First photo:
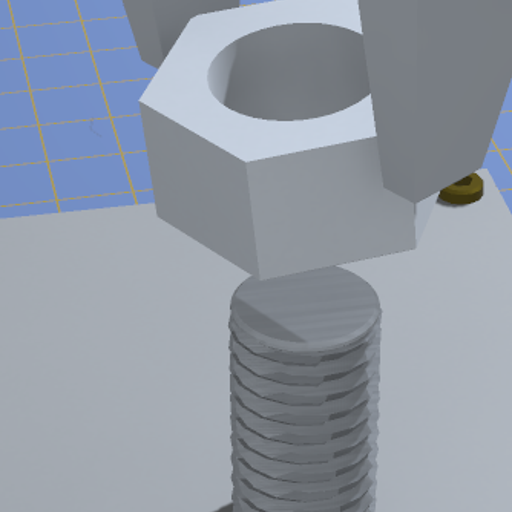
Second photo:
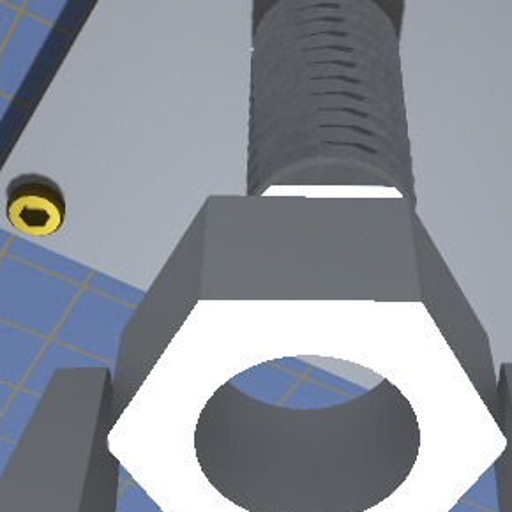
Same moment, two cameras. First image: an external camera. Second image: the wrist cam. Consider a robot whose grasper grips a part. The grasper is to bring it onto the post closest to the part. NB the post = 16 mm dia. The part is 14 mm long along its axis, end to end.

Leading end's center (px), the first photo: (307, 188)
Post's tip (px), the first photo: (305, 301)
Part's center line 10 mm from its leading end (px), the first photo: (299, 102)
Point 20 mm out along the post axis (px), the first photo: (306, 131)
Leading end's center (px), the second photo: (305, 331)
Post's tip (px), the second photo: (331, 229)
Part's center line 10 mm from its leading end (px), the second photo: (306, 411)
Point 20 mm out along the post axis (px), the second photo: (336, 389)
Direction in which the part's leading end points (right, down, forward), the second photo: [-0.03, -0.64, 0.77]
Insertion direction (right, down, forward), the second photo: [-0.03, -0.73, 0.69]
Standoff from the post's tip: 15 mm
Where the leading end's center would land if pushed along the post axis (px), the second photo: (304, 210)
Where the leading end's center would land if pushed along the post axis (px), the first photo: (306, 319)
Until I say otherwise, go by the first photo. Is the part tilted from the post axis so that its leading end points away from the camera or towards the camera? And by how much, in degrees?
Away, 5 degrees
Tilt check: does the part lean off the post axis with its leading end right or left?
Right
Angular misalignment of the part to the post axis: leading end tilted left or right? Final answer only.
Right
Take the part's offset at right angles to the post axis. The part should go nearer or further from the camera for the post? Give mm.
Further, 3 mm.
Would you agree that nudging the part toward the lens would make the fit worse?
Yes
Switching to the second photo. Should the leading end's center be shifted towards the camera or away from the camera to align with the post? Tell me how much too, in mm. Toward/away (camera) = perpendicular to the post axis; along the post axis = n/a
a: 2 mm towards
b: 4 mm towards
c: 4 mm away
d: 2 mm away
d
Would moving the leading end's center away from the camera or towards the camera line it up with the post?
Away
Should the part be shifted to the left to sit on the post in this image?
No
